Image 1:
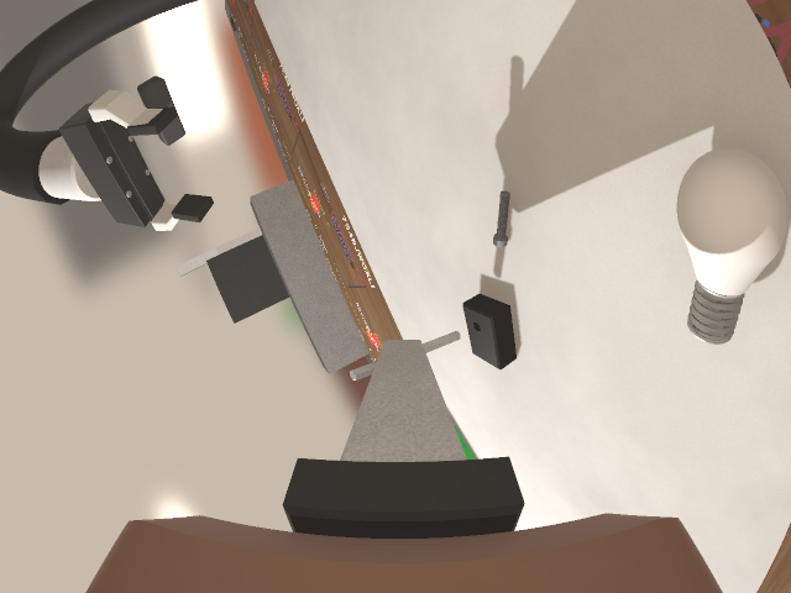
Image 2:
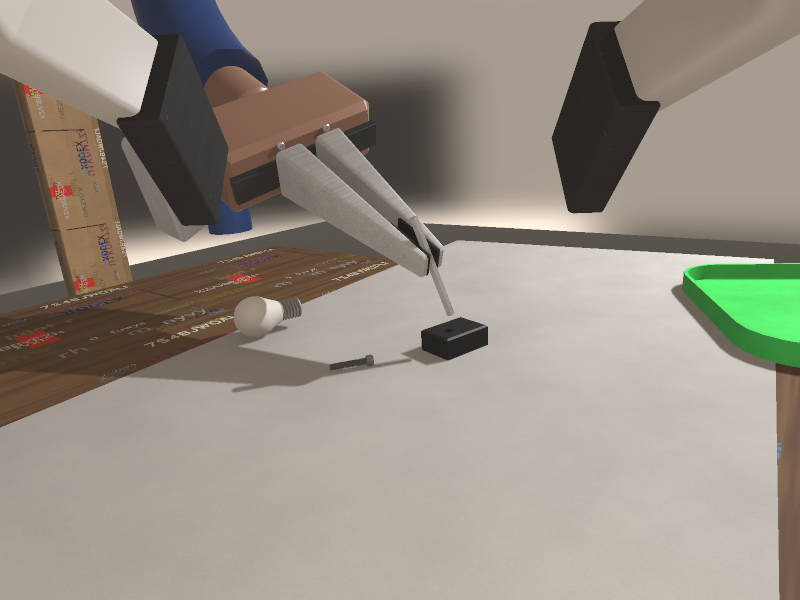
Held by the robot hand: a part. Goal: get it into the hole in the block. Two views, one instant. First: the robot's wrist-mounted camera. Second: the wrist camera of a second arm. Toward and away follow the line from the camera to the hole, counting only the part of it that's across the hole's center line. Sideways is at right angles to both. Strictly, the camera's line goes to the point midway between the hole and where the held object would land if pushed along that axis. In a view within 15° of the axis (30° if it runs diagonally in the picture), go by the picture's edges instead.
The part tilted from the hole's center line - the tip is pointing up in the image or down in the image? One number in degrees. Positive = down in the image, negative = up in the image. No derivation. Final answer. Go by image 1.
7
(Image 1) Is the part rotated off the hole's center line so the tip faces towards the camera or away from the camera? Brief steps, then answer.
If it were straight, the part would be seen about 65° from end-on
It's seen about 48° from end-on
Its back end leans 65 - 48 = 17° towards the camera, so its tip points away from the camera
Answer: away
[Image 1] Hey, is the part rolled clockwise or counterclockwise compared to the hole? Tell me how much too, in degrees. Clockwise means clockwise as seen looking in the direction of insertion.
Hard to tell from this view: somewhere between 23° clockwise and 6° counterclockwise. A closer look or another angle would help.
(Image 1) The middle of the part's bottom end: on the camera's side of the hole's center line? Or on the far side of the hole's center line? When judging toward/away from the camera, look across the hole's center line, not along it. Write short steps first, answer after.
Image 1: tip at (457,335), hole at (476,326)
Image 2: tip at (450,314), hole at (448,330)
Let g be the gap along the axis, d the offset away from image 1's camera, and s the offset downward in image 1
s ≈ -1.5 mm
In image 1 it looks 10.2 mm out along the axis: 0.88 g + 0.48 d = 10.2
In image 2 it looks 1.5 mm across the axis (right is positive): 0.98 d + 0.18 s = 1.5
Solving: g = 10.6 mm, d = 1.8 mm
Answer: far side
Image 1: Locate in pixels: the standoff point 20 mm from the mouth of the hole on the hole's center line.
(445,346)
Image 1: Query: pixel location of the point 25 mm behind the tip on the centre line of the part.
(418,350)
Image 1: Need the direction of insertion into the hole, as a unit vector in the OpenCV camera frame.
[0.84, -0.42, 0.33]
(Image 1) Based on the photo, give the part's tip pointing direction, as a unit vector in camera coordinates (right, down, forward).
[0.80, -0.21, 0.56]
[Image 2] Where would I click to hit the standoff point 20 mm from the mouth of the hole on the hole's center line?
(447,297)
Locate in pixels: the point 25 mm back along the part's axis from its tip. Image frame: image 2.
(435,275)
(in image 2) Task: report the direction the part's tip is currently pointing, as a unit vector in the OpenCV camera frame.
[0.37, 0.88, 0.31]
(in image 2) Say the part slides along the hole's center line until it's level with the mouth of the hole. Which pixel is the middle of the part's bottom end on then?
(451,331)
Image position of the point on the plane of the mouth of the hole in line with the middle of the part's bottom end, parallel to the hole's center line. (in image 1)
(473,325)
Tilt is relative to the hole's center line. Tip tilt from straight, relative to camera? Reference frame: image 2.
4° away from the camera.
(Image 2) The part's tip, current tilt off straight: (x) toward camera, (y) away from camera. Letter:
y
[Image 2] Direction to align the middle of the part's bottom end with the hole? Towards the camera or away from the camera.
away
